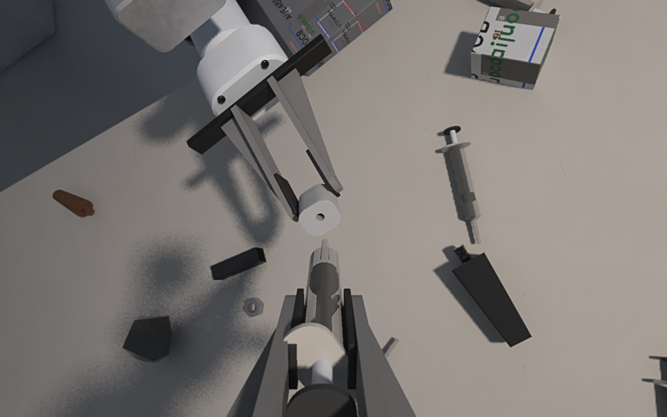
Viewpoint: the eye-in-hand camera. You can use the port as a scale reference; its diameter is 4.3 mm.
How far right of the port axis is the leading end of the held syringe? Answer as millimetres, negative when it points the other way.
1

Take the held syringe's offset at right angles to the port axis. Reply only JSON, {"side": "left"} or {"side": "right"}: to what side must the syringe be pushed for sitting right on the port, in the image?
{"side": "left"}

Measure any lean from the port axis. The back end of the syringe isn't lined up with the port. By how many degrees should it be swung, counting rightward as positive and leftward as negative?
+3°

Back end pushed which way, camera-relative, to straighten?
Away from the camera.

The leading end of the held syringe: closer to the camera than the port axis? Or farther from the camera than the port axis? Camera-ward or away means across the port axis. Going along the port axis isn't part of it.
Farther

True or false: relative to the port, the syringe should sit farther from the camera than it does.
False

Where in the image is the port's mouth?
(320, 217)

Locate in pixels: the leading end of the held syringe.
(325, 241)

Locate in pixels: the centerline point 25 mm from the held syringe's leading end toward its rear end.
(324, 264)

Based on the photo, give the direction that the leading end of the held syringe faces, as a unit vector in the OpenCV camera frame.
[-0.01, -0.27, 0.96]

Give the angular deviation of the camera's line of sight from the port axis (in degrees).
30

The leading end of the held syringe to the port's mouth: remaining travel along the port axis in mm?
15 mm

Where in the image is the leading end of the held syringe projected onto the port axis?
(322, 232)

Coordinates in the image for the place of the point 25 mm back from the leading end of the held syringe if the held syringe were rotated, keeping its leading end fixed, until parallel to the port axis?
(329, 275)

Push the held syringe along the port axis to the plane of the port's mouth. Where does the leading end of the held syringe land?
(323, 225)
